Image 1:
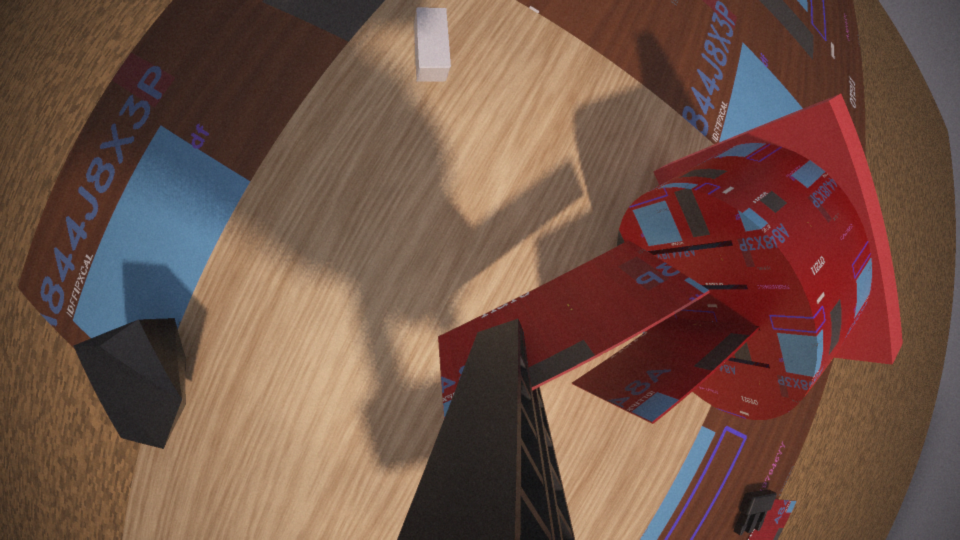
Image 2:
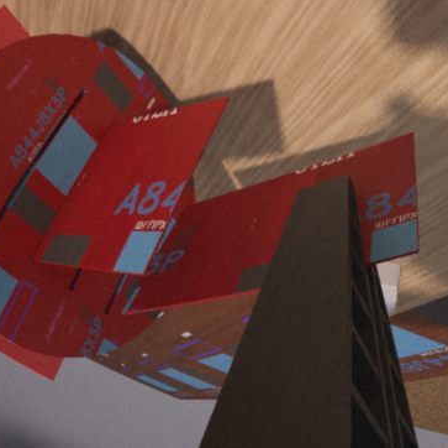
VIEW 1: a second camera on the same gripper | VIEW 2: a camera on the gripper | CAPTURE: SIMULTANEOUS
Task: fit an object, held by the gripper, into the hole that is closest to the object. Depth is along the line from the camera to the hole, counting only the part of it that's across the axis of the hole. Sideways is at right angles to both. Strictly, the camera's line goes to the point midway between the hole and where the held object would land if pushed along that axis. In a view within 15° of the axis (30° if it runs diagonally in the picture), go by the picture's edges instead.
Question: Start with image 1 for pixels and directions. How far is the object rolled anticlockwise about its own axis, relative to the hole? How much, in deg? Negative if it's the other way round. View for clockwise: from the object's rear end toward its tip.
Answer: -17
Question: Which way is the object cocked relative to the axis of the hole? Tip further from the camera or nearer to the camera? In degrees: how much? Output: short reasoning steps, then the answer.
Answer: If it were straight, the object would be seen about 55° from end-on
It's seen about 69° from end-on
Its rear end leans 69 - 55 = 14° further from the camera, so its tip points nearer to the camera
=> Nearer, 14°
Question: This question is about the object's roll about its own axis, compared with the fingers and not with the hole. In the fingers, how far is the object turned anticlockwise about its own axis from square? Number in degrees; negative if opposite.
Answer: 0
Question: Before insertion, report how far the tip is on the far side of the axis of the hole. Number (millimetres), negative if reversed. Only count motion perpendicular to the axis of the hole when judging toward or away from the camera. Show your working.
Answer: Image 1: tip at (664, 262), hole at (678, 249)
Image 2: tip at (156, 254), hole at (138, 243)
Let g be the gap along the axis, d the offset away from image 1's camera, and s the offset downward in image 1
s ≈ 0.8 mm
In image 1 it looks 6.6 mm out along the axis: 0.79 g + 0.61 d = 6.6
In image 2 it looks 3.4 mm across the axis (down is positive): -0.97 d - 0.25 s = 3.4
Solving: g = 11.2 mm, d = -3.7 mm
=> -3.7
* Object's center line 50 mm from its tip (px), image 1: (537, 329)
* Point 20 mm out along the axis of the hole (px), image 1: (640, 274)
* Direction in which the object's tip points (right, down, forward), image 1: [0.89, -0.45, -0.01]
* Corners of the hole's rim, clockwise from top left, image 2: (167, 180), (171, 183), (108, 314), (104, 311)
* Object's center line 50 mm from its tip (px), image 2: (292, 219)
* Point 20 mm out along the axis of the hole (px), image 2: (179, 245)
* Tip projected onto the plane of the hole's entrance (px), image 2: (135, 253)
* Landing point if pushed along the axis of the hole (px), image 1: (684, 248)
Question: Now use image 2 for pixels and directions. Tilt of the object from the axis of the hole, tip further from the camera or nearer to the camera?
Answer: Nearer
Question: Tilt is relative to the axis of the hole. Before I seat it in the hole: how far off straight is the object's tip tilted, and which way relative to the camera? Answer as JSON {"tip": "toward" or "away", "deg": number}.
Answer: {"tip": "toward", "deg": 8}
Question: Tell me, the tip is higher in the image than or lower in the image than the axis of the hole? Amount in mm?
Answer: Lower, 3.4 mm
